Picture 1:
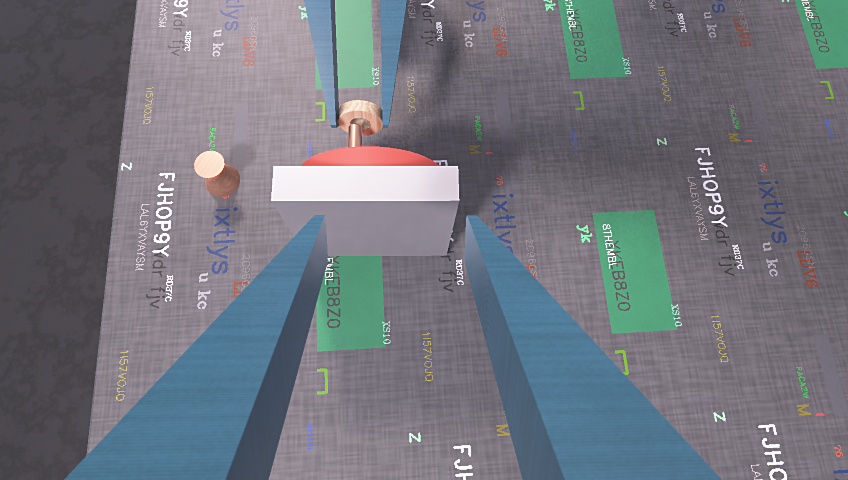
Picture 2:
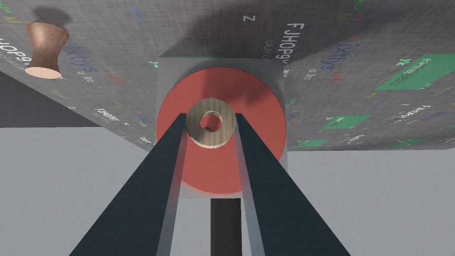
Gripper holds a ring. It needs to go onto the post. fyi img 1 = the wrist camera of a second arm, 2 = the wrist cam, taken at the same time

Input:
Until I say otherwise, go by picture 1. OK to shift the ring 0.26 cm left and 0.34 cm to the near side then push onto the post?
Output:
Not yet. Tilt the ring's tail end 2 degrees left and 4 degrees to the near side, pivoting on its leading end. Then make that move, and slide it straight on.
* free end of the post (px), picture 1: [355, 125]
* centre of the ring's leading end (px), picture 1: [360, 123]
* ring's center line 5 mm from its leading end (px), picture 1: [361, 115]
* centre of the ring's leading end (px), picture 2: [210, 125]
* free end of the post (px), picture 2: [206, 133]
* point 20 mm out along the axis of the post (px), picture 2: [205, 124]
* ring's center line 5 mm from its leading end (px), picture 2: [211, 122]
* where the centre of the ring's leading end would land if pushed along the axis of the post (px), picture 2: [210, 126]
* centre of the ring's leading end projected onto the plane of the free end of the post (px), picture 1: [360, 128]
